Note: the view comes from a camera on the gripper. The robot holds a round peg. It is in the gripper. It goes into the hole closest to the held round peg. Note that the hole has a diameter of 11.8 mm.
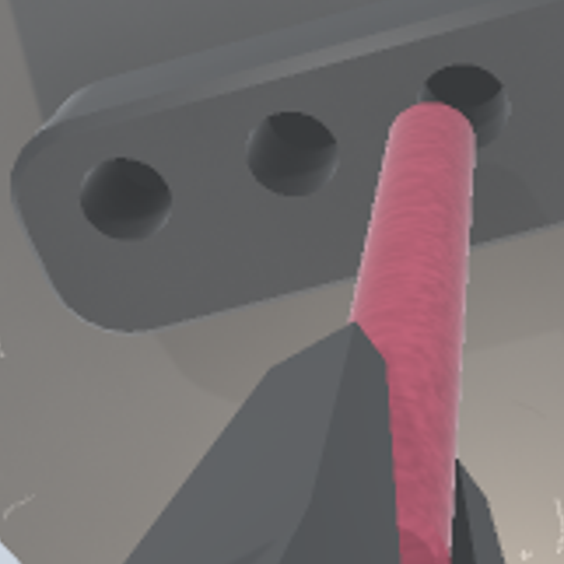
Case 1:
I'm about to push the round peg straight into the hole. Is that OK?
Not yet. Swing the round peg's back end 3° toward the camera, pivoting on its leading end. Move the round peg 3.4 mm right and 1.1 mm toward the camera. Then slide it straight in.
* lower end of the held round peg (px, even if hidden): (432, 139)
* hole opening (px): (462, 108)
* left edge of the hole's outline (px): (416, 104)
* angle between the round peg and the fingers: 5°
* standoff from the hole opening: 7.9 mm
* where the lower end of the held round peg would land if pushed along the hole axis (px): (435, 114)
